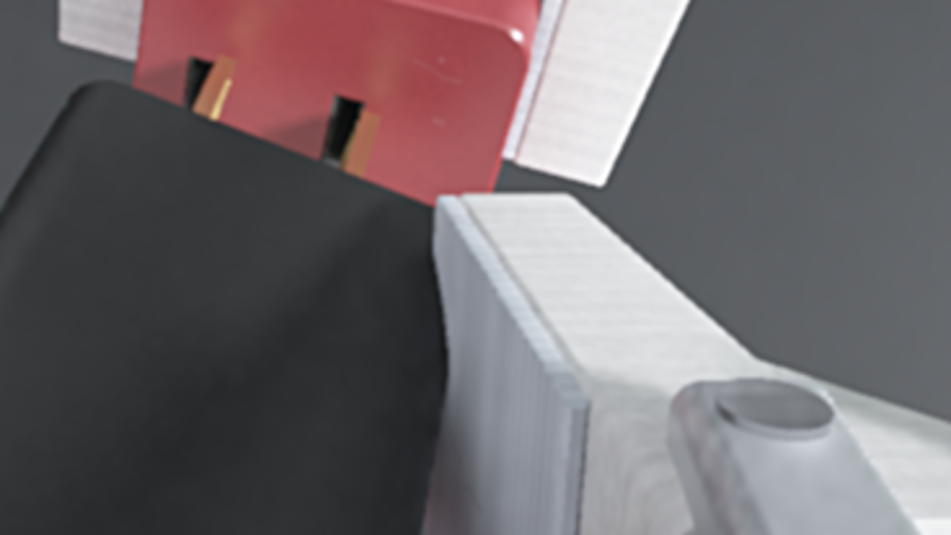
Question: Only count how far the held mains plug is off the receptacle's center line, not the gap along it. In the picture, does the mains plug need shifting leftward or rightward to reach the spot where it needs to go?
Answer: It needs shifting leftward.
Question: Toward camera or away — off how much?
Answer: 1.7 mm toward the camera.
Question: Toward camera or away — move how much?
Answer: 1.7 mm away from the camera.
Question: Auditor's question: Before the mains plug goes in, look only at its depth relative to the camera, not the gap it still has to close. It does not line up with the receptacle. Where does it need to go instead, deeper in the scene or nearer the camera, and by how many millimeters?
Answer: Deeper in the scene, 1.7 mm
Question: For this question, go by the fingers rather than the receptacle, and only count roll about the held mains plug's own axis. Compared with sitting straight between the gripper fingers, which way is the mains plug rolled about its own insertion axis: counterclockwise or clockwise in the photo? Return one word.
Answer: clockwise
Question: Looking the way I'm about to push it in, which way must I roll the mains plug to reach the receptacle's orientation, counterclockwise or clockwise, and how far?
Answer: Counterclockwise, 9°.
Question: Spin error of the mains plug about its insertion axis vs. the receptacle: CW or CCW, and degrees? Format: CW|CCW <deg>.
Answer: CW 9
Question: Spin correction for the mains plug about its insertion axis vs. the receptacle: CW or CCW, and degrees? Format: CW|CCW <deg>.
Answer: CCW 9
